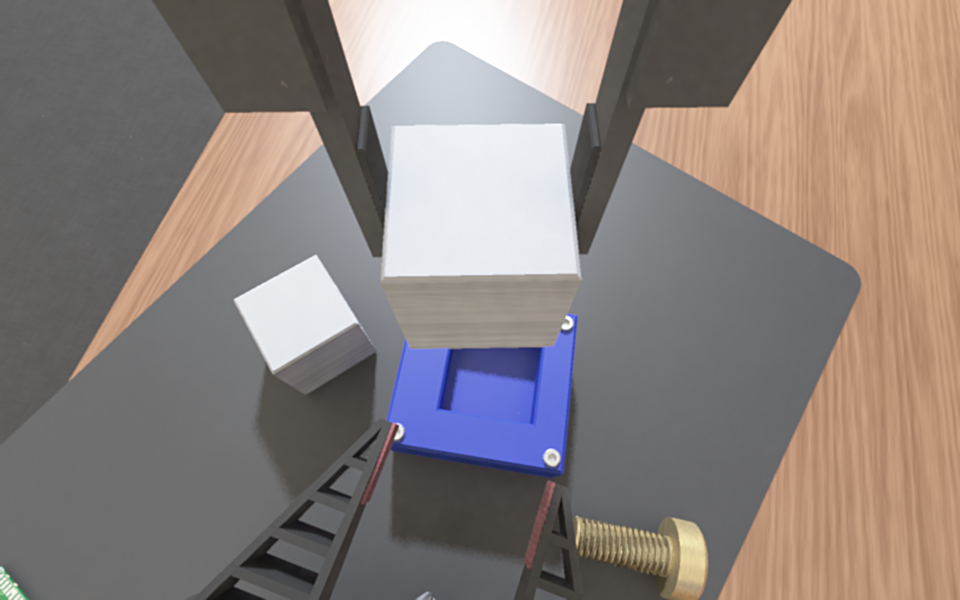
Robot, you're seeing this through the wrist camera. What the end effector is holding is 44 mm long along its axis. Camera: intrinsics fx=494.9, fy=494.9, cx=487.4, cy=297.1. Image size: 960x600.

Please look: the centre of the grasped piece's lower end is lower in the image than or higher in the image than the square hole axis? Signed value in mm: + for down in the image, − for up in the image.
-6.2

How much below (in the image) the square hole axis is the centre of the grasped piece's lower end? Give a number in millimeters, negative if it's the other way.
-6.2

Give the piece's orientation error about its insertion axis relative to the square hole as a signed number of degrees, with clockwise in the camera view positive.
-10°

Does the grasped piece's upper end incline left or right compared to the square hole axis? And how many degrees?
Left, 1°

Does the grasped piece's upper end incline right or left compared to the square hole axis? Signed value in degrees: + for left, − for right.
1

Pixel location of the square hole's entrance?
[493, 370]

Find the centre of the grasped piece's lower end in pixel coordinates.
[481, 284]

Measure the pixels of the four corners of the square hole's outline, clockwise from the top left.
[455, 319], [544, 333], [533, 424], [438, 408]

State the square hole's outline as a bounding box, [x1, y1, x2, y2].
[438, 319, 544, 424]

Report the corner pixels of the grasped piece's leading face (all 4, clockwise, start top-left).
[419, 229], [541, 228], [549, 344], [414, 346]

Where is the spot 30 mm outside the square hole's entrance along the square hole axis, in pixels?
[496, 350]

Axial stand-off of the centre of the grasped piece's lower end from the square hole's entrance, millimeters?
Can't tell exactly from nearly end-on: roughly 73 to 95 mm. A side view would help.

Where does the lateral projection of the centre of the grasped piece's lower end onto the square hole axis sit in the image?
[503, 304]

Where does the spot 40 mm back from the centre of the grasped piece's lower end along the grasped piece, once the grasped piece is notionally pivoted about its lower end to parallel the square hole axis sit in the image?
[483, 209]

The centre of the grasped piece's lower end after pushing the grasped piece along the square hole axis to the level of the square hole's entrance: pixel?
[478, 355]
